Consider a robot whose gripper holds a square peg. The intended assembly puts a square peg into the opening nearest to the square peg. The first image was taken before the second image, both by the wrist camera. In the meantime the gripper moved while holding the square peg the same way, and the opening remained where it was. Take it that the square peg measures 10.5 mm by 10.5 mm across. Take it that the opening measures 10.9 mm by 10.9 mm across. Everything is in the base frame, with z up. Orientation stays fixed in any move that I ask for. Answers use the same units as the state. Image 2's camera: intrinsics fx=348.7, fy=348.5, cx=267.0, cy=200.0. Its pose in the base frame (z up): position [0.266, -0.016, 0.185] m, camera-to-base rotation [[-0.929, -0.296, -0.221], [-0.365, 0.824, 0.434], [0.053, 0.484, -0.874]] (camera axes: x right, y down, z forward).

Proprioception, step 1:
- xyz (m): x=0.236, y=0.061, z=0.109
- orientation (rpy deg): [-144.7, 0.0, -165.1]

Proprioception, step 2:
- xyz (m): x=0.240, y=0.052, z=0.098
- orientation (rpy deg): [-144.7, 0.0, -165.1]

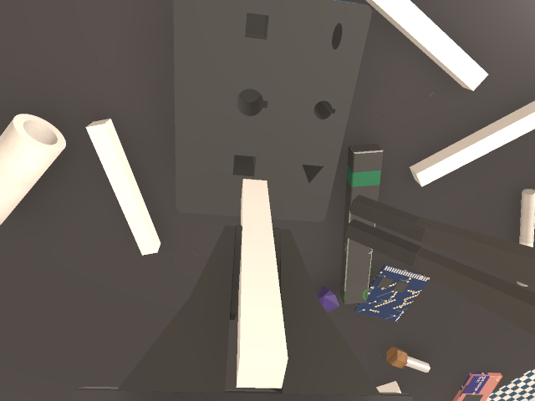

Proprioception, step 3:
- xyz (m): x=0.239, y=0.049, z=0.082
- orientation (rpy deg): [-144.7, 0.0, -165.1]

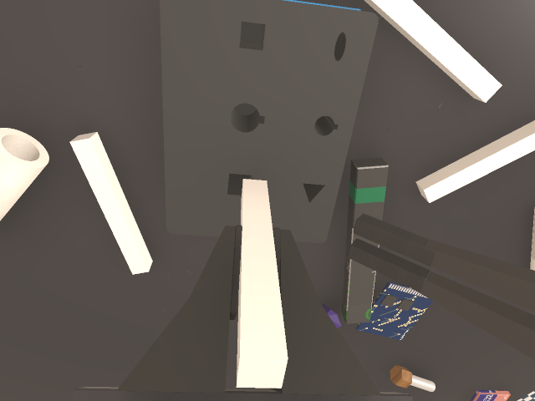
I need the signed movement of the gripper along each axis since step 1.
x=0.003, y=-0.012, z=-0.027

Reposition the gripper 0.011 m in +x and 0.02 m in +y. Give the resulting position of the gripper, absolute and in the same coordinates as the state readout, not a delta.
x=0.250, y=0.069, z=0.082
